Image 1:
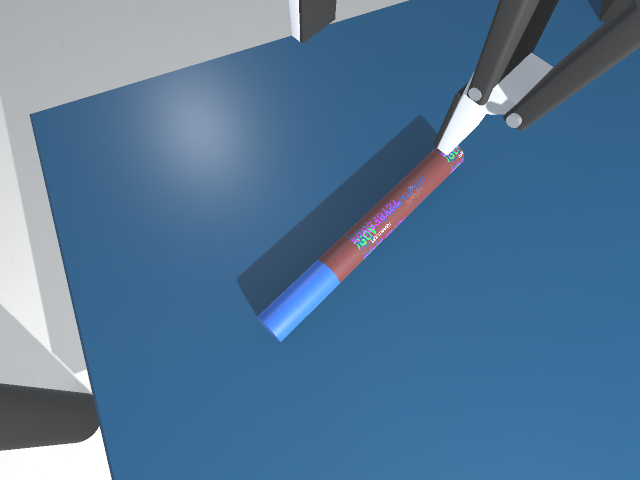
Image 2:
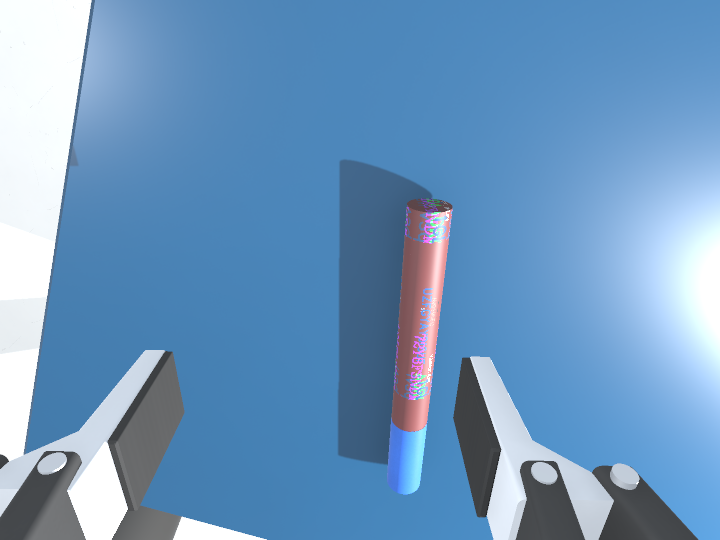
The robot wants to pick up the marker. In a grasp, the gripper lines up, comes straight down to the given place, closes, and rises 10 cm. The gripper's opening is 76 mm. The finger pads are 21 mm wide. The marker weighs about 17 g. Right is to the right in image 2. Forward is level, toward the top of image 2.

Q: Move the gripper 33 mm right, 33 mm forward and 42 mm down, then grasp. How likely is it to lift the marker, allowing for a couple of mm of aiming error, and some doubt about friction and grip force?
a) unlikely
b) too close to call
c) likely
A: a

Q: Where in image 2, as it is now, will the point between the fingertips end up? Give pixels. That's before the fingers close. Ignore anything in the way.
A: [426, 218]

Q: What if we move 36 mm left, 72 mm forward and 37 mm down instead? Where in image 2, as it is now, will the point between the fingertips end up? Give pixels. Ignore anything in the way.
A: [189, 90]
